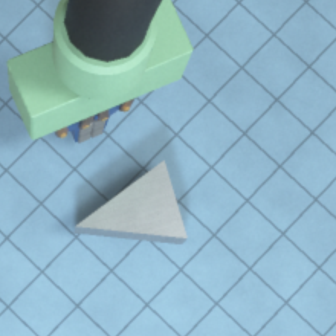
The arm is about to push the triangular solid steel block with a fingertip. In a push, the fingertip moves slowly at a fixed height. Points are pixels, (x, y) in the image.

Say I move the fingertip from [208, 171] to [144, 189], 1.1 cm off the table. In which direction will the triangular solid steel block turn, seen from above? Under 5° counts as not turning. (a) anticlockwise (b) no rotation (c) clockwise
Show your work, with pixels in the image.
In the image, it goes mostly left.
The center of mass is at [140, 211].
The push's line passes above the center of mass.
Pushing left, above the center of mass, turns it counterclockwise.
Answer: a
